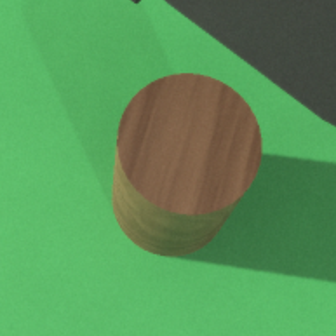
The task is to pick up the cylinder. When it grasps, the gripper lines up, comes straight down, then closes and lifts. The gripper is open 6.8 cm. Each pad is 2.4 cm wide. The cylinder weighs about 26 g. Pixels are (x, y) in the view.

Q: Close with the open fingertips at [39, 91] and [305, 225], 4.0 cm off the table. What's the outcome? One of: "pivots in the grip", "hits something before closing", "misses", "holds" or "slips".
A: holds
